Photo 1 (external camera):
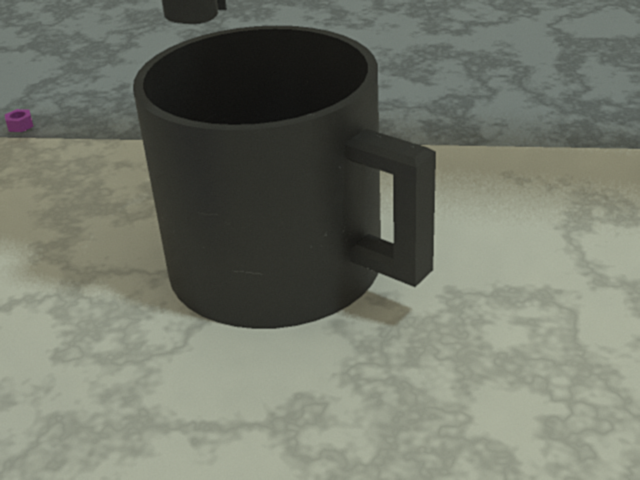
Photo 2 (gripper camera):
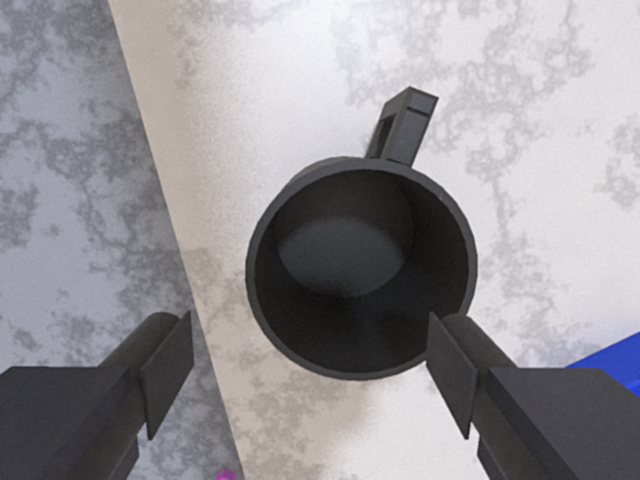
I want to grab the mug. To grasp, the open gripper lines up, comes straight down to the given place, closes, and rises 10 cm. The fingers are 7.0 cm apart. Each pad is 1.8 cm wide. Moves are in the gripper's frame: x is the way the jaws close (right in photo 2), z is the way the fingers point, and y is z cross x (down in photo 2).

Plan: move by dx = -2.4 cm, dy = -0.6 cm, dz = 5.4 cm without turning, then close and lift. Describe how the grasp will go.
It's held firmly, and lifts cleanly.

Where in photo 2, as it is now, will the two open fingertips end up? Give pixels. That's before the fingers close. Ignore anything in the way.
(175, 264) and (336, 265)

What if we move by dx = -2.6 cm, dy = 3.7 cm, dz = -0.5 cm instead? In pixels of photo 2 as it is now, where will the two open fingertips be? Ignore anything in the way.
(108, 458) and (338, 457)

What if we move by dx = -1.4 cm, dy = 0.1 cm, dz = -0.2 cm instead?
(143, 342) and (381, 343)
